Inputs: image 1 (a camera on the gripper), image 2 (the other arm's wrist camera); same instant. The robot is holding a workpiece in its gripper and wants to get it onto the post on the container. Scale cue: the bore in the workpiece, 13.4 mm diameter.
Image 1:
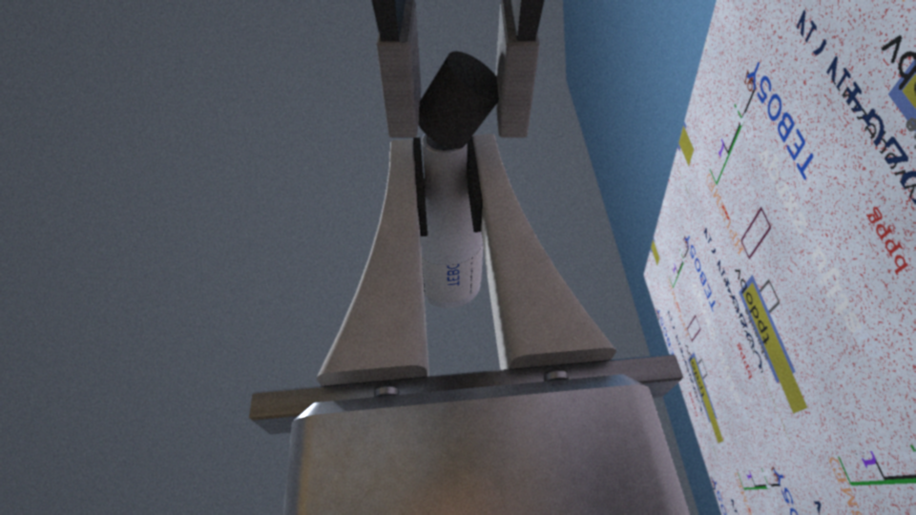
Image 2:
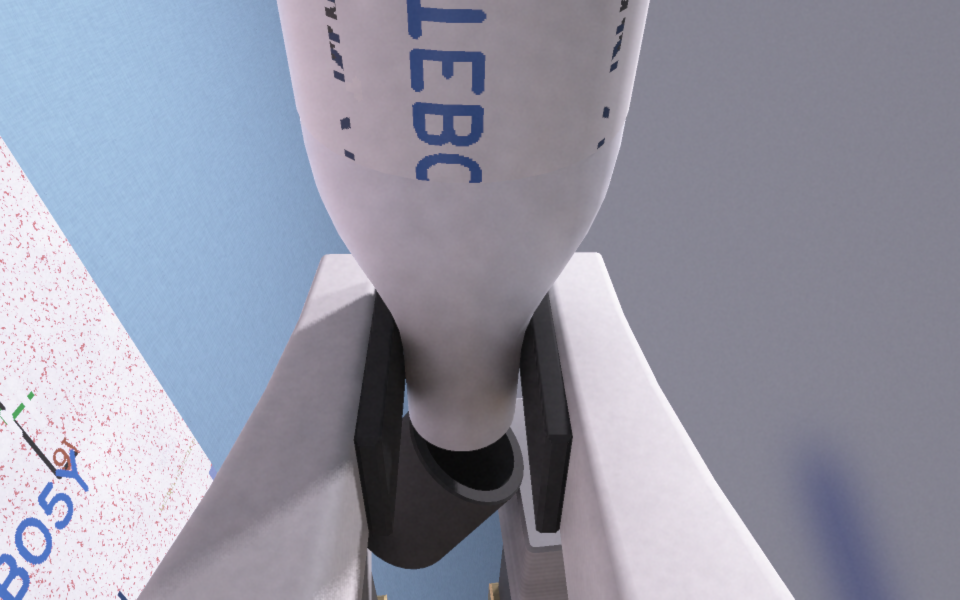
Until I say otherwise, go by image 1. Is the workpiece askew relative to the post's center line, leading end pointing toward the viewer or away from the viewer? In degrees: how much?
away, 2 degrees
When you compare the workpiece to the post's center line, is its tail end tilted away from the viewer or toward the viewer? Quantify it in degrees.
toward, 2 degrees
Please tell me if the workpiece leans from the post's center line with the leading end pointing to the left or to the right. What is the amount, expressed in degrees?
left, 31 degrees
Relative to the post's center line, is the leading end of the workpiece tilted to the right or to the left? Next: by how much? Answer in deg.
left, 31 degrees
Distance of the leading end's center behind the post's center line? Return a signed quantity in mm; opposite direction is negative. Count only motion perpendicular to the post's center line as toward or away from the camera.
-1.6
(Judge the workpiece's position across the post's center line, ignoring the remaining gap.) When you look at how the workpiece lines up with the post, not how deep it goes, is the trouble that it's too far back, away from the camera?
No
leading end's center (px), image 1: [440, 126]
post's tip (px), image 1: [444, 138]
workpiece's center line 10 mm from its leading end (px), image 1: [460, 98]
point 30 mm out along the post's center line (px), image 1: [441, 33]
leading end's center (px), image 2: [469, 442]
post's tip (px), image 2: [462, 406]
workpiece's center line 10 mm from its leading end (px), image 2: [430, 482]
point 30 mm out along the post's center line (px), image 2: [461, 525]
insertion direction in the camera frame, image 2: [0.02, -0.72, -0.70]
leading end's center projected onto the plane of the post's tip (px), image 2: [470, 416]
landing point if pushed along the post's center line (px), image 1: [441, 142]
